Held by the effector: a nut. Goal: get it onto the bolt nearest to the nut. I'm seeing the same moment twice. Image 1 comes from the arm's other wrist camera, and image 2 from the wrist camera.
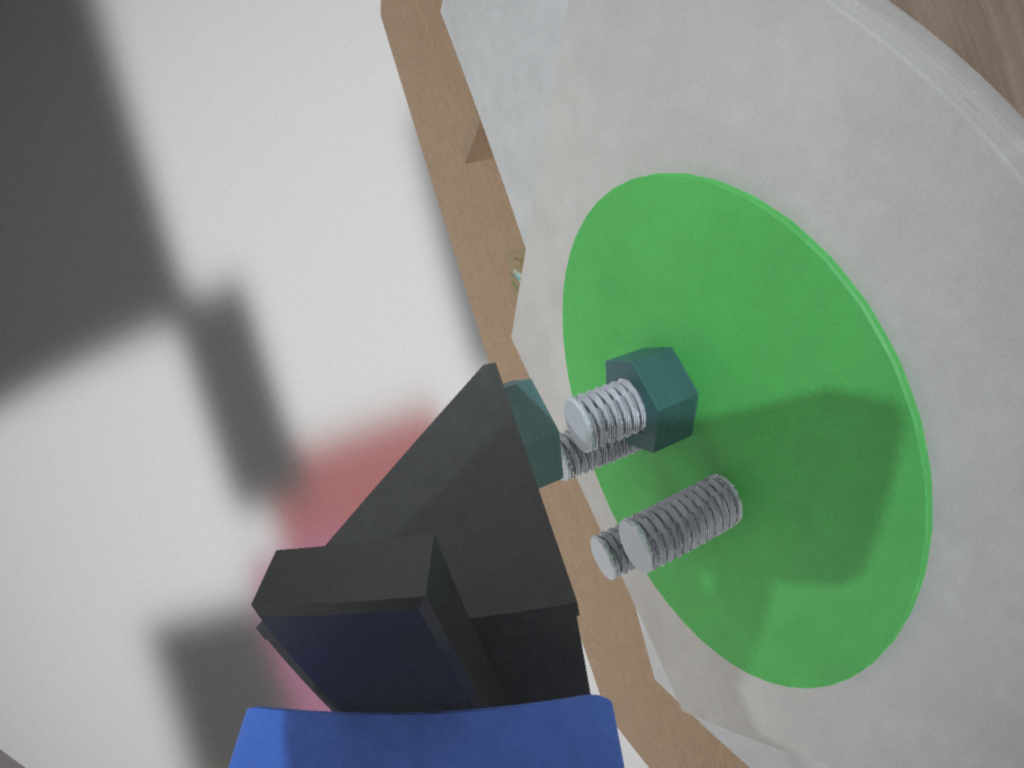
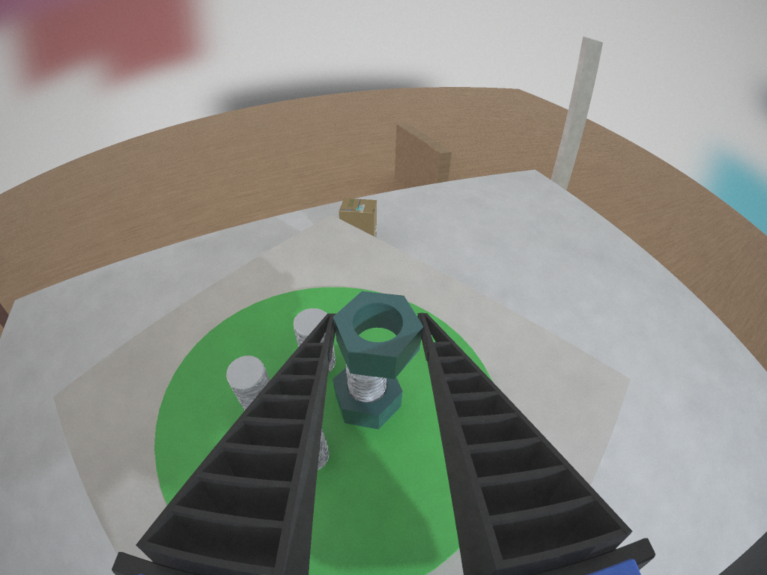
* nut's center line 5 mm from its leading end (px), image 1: (523, 432)
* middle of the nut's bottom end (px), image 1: (538, 426)
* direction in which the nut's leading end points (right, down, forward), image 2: [-0.02, 0.70, 0.71]

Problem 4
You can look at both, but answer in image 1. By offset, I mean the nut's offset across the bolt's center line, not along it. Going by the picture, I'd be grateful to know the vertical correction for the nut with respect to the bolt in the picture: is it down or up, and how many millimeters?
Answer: Down, 4.1 mm

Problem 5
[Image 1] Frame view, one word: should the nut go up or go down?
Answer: down
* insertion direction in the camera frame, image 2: [-0.02, 0.73, 0.69]
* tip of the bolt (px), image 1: (576, 426)
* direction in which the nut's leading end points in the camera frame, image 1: [0.91, -0.33, 0.27]
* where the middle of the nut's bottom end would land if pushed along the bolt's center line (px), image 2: (377, 362)
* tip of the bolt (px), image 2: (366, 362)
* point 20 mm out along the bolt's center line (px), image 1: (520, 447)
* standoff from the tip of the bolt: 13.2 mm
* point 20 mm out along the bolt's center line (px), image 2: (365, 335)
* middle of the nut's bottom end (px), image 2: (377, 345)

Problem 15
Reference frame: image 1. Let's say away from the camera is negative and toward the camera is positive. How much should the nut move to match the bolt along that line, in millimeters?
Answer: -3.0 mm

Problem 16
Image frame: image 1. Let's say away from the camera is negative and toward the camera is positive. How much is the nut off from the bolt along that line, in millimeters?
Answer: +3.0 mm
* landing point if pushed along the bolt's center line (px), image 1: (574, 413)
